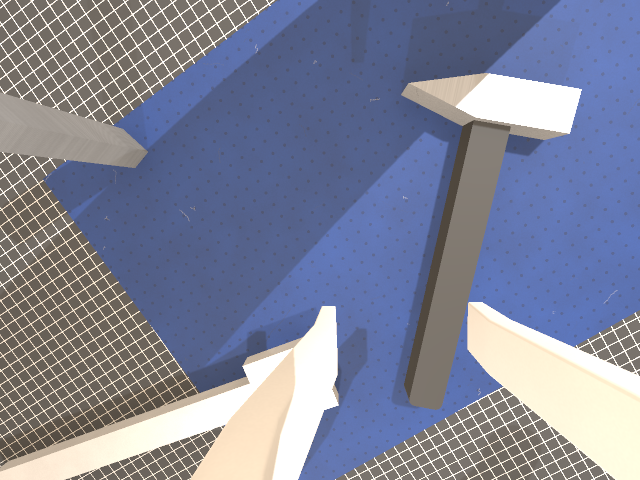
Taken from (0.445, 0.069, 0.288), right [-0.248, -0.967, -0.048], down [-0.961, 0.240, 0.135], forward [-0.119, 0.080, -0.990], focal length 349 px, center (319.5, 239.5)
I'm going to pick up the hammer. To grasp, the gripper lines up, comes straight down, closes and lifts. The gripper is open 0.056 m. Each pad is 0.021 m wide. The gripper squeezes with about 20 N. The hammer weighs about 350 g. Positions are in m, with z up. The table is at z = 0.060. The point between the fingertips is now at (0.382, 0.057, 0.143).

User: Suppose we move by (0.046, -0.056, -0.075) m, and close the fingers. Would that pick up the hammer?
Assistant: Yes
